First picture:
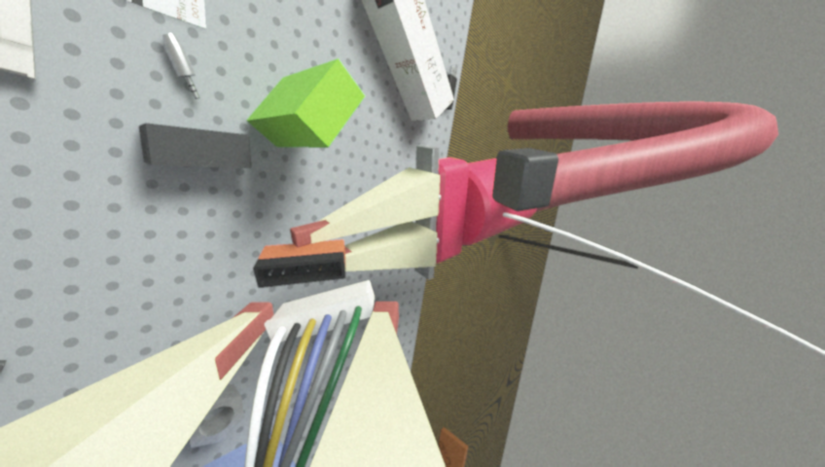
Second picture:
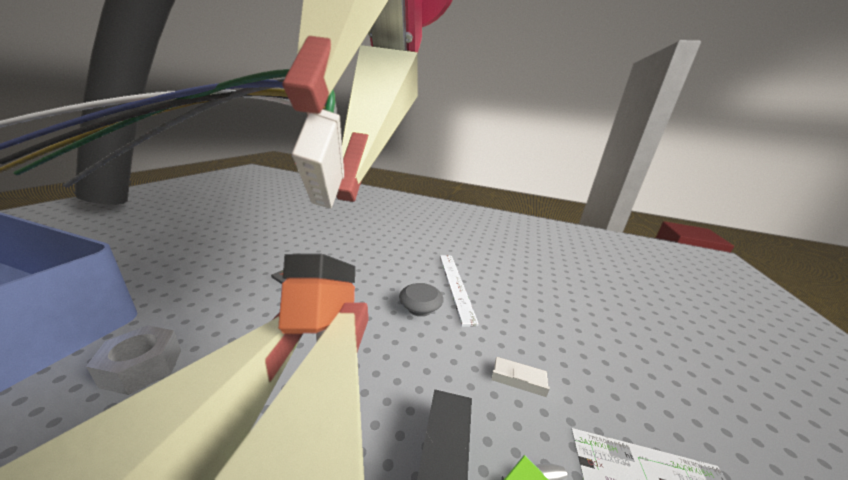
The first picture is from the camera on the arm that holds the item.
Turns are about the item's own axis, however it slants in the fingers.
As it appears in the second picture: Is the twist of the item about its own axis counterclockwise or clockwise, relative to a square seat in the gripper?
clockwise

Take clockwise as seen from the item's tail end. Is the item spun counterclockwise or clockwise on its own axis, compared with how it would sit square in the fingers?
counterclockwise

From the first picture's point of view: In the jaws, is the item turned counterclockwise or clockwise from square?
counterclockwise

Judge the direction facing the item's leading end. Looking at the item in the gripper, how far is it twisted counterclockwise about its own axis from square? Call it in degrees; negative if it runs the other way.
-13.3
